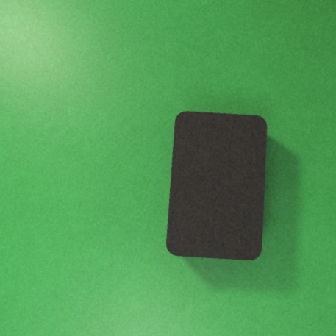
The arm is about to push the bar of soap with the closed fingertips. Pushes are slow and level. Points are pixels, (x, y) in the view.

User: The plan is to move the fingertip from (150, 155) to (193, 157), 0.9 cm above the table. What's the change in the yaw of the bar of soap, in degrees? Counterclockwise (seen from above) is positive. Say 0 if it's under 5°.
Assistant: -9

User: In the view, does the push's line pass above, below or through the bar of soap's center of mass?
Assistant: Above it
